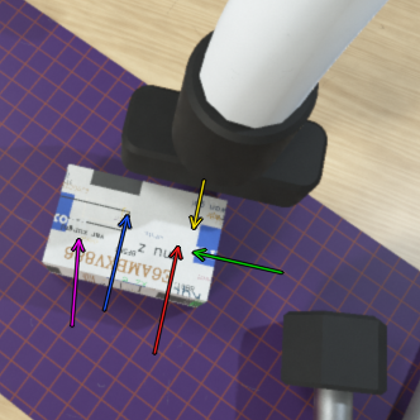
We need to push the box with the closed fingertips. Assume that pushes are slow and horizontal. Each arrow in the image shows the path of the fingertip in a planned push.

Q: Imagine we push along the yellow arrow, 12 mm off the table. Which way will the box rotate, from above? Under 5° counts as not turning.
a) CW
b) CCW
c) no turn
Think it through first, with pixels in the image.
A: The push goes from [204, 180] to [193, 227].
In the image, it goes mostly down.
The center of mass is at [134, 237].
The push's line passes right of the center of mass.
Pushing down, right of the center of mass, turns it clockwise.
Answer: a
